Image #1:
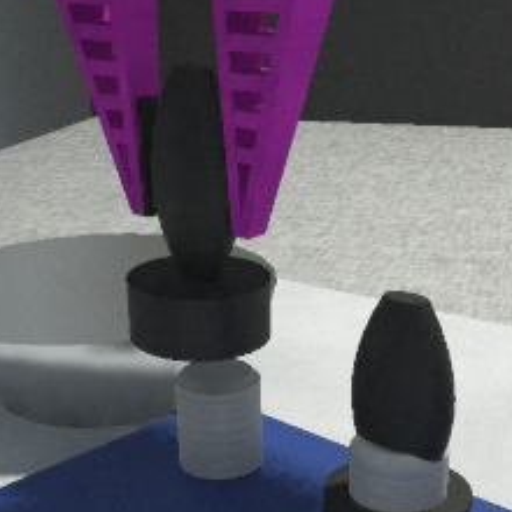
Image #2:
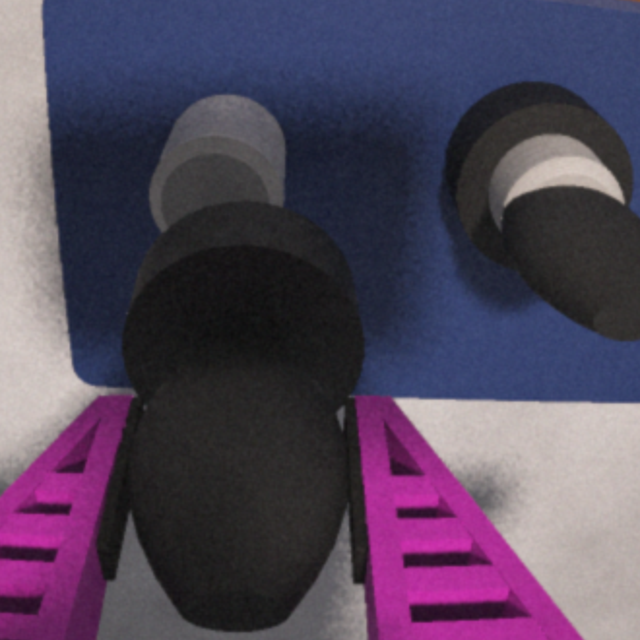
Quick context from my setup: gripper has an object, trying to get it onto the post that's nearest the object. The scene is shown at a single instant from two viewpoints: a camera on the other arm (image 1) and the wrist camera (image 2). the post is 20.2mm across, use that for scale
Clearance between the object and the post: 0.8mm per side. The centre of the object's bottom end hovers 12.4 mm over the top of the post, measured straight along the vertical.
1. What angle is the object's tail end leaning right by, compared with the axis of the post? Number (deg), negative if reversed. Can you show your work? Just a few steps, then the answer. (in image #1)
Leading end at (200, 334)
50 mm back along its center line: (194, 92)
If it were straight, that would be at (187, 92)
The difference has a component of 6.4 px right
At about 5.14 px/mm, that's 6.4 / 5.14 = 1.2 mm
Its tail end leans asin(1.2 / 50) = 1° that way, so its leading end points left
Final answer: 1

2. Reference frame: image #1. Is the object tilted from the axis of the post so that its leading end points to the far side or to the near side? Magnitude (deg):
far side, 1°

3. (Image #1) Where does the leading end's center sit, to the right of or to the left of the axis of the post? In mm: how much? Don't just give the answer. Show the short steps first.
Leading end at (200, 334), post at (217, 369)
Gap along the axis ≈ 12.4 mm
Pushed straight on, it lands at (203, 387)
Its miss has a component of 14.2 px left
Scale that way ≈ 4.37 px/mm
Offset = 14.2 / 4.37 = 3.2 mm
Final answer: left, 3.2 mm

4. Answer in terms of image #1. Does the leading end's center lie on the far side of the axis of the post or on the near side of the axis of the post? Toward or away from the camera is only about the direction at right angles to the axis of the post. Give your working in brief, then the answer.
Image #1: leading end at (200, 334), post at (217, 369)
Image #2: leading end at (245, 301), post at (214, 204)
Let g be the gap along the axis, d the offset away from image #1's camera, and s the offset to the right in image #1
s ≈ -3.3 mm
In image #1 it looks 7.7 mm out along the axis: 0.93 g + 0.38 d = 7.7
In image #2 it looks 7.0 mm across the axis (right is positive): -0.86 d + 0.51 s = 7.0
Solving: g = 12.4 mm, d = -10.1 mm
Final answer: near side
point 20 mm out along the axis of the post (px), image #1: (213, 286)
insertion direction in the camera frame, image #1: [0.01, 0.88, 0.48]
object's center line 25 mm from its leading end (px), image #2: (240, 410)
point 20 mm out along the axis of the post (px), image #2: (201, 268)
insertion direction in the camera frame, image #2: [0.00, -0.53, 0.85]
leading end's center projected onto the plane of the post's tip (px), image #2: (249, 260)
